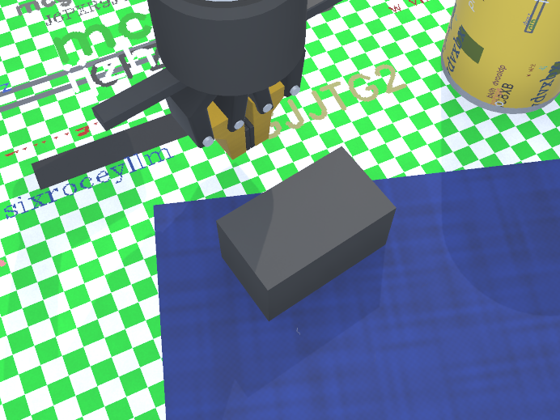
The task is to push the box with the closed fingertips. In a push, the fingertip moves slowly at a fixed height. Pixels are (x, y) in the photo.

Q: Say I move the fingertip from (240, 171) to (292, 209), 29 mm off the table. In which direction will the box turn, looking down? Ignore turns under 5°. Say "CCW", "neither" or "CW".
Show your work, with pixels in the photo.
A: In the photo, it goes mostly right.
The center of mass is at (305, 233). Projected to the push's height, it's at (306, 220).
The push's line passes through the center of mass.
Pushing right, through the center of mass, slides it with almost no turn.
Answer: neither
